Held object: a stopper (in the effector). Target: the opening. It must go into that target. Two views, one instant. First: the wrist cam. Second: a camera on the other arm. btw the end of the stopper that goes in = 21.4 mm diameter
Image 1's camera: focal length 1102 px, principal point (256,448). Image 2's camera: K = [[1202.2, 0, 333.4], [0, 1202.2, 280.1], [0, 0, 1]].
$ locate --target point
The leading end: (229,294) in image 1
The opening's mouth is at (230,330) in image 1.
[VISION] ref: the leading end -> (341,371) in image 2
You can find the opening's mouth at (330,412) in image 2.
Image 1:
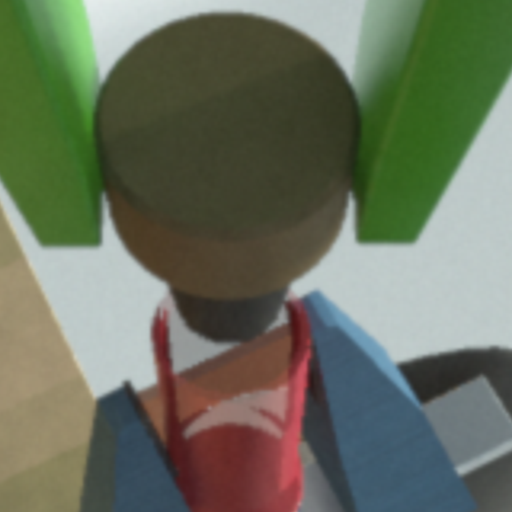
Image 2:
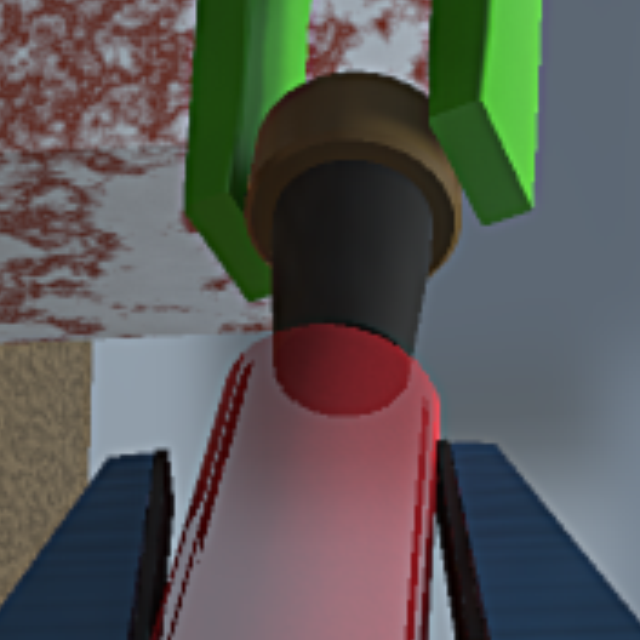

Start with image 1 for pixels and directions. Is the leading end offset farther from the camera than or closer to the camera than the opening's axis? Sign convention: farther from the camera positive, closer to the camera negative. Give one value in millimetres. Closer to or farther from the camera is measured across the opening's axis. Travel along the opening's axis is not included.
1.0

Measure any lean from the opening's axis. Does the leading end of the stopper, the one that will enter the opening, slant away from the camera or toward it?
away

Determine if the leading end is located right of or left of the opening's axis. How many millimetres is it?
0.1 mm left
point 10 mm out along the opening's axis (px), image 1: (230,294)
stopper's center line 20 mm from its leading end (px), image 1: (228,225)
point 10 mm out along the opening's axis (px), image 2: (340,357)
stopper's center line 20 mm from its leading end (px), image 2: (349,261)
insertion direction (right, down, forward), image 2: [-0.11, 0.57, -0.82]
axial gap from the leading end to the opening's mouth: 8.6 mm
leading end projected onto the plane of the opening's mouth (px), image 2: (333,418)
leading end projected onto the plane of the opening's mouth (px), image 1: (229,325)
